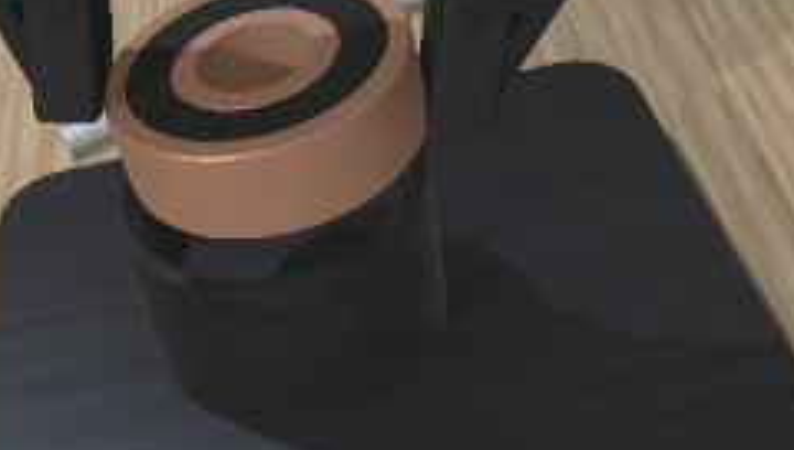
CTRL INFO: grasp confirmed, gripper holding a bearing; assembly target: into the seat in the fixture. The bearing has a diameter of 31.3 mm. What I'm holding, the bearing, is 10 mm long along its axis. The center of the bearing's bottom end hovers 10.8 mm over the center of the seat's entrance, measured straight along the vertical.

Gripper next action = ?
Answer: Tilt the bearing's top 2.7° right, pivoting on its bottom. Shift the bearing 2 mm left and 7 mm farther from the camera. Then push it straight in.

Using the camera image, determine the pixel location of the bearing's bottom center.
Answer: [276, 134]

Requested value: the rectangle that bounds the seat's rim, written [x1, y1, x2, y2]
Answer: [129, 88, 406, 275]

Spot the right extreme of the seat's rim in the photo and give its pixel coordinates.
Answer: [403, 142]

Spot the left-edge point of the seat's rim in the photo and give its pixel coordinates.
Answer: [129, 207]

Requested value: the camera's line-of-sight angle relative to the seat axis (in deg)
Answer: 50.6°

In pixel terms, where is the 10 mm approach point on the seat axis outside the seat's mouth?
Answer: [249, 105]

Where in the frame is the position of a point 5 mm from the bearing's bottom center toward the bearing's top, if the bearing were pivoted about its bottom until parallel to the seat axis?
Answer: [267, 95]

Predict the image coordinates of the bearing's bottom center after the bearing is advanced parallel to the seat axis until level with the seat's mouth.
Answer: [293, 211]

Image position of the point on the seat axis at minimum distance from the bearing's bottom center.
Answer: [247, 99]
